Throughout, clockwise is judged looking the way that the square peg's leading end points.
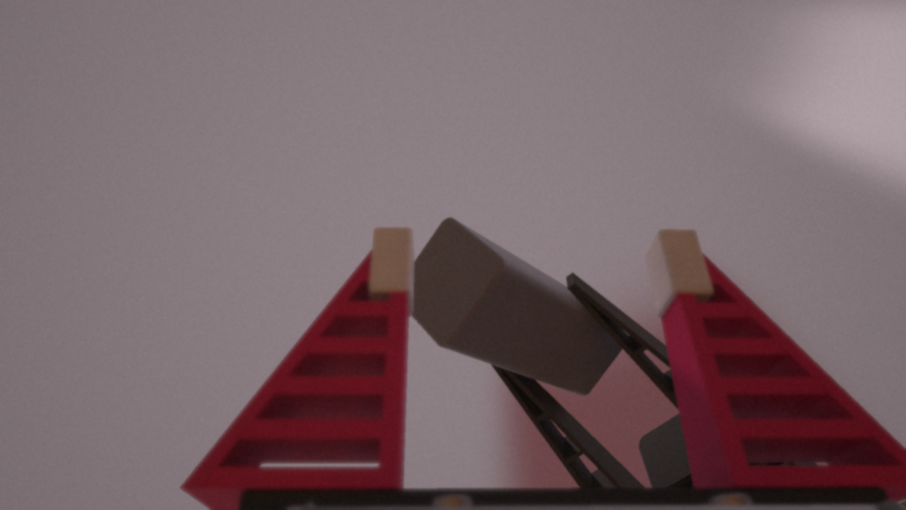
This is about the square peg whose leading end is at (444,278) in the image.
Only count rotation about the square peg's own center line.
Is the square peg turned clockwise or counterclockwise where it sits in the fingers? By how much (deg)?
20° clockwise
